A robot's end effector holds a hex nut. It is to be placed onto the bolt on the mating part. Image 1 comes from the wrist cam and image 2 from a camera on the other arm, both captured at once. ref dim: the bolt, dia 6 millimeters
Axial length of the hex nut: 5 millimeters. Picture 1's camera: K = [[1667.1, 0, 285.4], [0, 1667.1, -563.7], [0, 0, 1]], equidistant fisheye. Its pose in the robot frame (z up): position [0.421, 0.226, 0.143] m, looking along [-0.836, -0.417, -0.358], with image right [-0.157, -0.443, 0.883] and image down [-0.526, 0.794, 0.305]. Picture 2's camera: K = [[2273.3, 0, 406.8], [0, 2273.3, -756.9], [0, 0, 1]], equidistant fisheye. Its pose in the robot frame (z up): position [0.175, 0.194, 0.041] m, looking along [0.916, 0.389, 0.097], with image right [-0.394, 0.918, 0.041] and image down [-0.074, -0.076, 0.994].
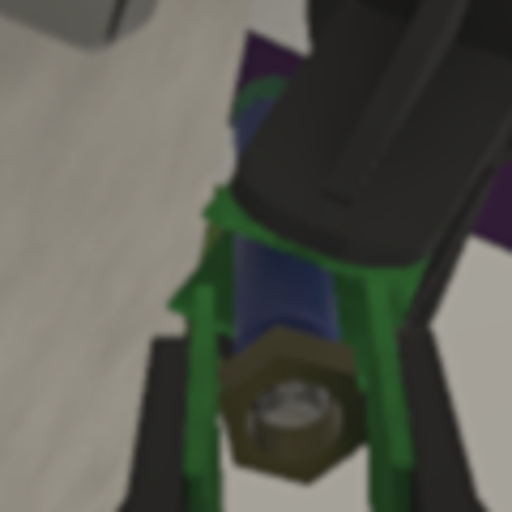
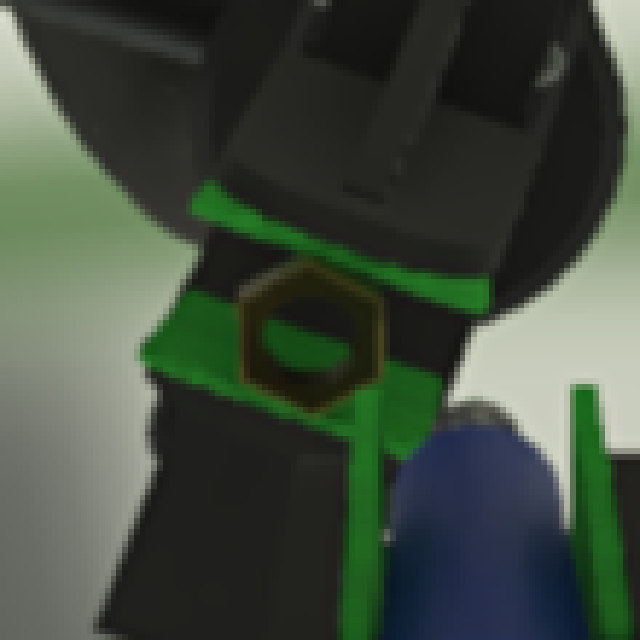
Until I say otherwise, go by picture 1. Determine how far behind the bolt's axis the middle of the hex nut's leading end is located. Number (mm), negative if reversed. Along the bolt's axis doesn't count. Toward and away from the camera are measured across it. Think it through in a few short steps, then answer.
Picture 1: leading end at (290, 389), bolt at (293, 435)
Picture 2: leading end at (310, 341), bolt at (474, 442)
Let g be the gap along the axis, d the offset away from picture 1's camera, and s the offset to the right in picture 1
s ≈ 0.0 mm
In picture 1 it looks -3.4 mm out along the axis: 0.53 g + 0.85 d = -3.4
In picture 2 it looks -10.5 mm across the axis (right is positive): 0.91 d - 0.41 s = -10.5
Solving: g = 12.1 mm, d = -11.5 mm
Answer: -11.5
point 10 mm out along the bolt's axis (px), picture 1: (298, 501)
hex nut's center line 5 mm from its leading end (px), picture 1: (294, 421)
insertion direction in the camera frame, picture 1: [-0.03, 0.04, 1.00]
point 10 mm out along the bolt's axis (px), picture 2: (472, 407)
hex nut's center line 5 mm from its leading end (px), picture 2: (310, 327)
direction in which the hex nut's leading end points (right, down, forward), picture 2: [0.04, -0.28, -0.96]
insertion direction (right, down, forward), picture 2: [-0.02, -0.28, -0.96]
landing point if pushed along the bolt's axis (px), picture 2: (298, 378)
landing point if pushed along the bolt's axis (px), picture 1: (285, 314)
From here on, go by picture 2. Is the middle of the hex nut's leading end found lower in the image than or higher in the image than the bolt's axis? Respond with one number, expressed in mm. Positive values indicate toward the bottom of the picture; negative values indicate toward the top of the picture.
-4.1
